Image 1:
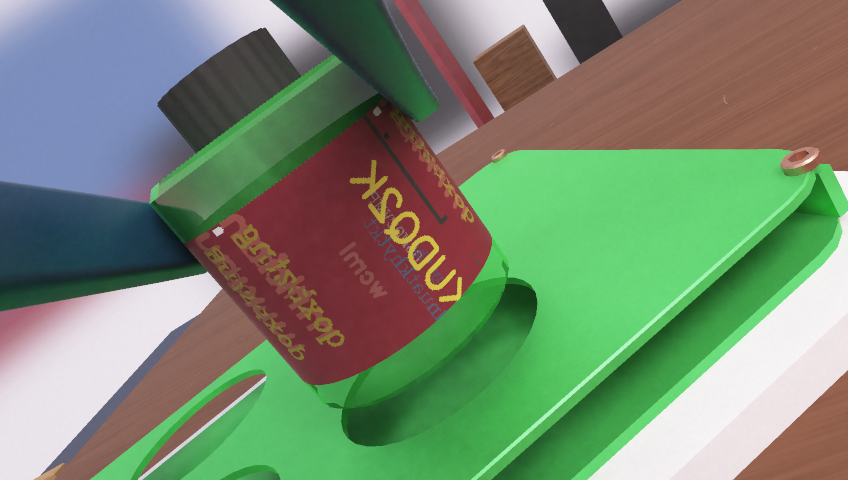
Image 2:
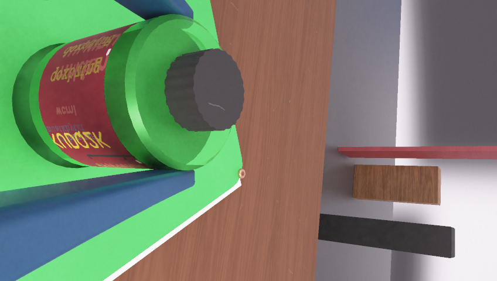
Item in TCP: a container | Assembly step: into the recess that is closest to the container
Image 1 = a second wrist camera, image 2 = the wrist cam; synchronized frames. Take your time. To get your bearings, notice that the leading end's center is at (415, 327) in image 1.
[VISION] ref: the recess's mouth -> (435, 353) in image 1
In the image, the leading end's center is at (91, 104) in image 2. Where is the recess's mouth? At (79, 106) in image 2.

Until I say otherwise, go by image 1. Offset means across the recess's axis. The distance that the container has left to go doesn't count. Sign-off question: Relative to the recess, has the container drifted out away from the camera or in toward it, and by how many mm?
Out away from the camera, 0.7 mm
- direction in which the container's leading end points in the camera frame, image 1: [0.57, 0.77, 0.27]
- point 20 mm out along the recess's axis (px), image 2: (107, 102)
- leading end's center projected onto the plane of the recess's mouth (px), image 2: (80, 105)
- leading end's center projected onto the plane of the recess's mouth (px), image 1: (434, 352)
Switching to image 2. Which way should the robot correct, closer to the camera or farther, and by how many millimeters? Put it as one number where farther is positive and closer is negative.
-0.7 mm
